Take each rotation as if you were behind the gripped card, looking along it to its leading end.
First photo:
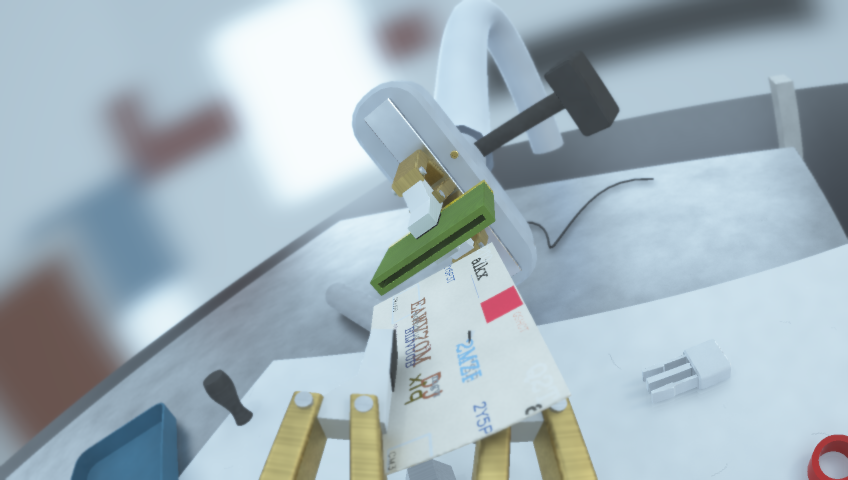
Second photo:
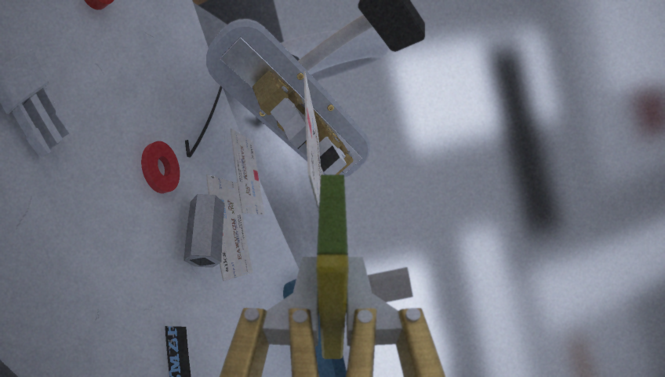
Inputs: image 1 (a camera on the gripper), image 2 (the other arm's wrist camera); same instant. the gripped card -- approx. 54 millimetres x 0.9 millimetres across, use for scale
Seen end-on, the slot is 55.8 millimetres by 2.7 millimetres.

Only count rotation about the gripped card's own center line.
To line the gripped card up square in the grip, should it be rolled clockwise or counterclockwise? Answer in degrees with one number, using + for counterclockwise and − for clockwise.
-30
